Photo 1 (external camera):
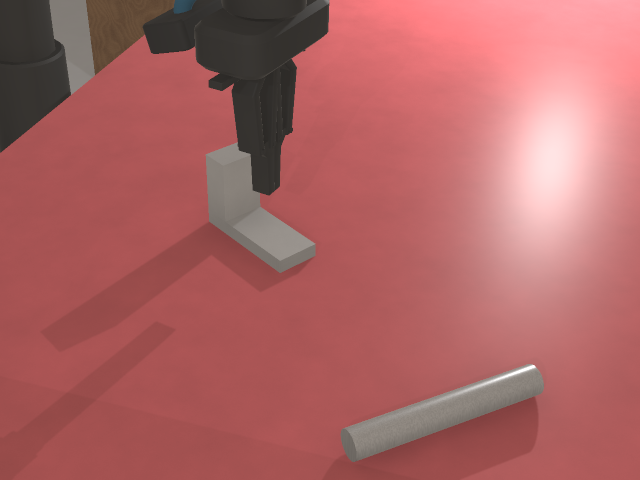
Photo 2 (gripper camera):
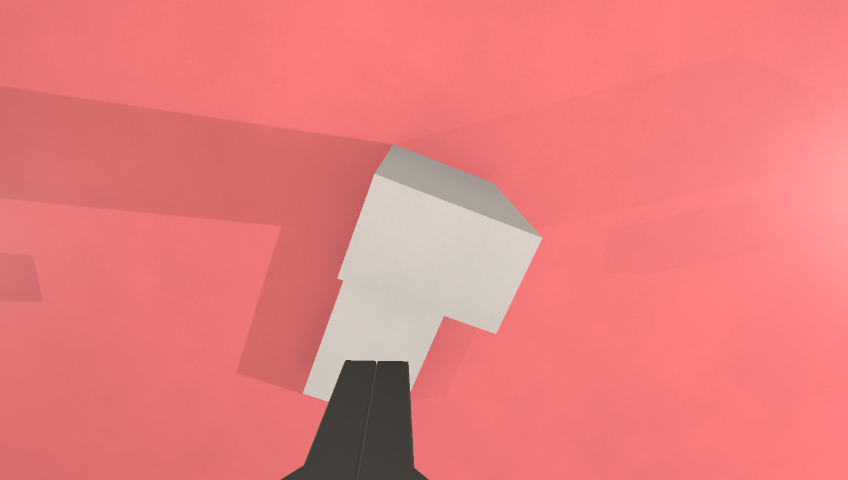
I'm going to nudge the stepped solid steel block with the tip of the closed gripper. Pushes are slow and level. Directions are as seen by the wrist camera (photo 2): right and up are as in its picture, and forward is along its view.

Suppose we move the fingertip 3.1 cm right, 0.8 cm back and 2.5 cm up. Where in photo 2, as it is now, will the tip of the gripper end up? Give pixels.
[496, 295]

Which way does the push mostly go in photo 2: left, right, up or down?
right

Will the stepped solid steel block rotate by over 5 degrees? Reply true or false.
true

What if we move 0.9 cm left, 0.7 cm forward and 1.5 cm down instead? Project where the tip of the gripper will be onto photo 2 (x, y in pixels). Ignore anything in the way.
[347, 431]

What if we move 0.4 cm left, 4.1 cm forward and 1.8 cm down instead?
[377, 400]
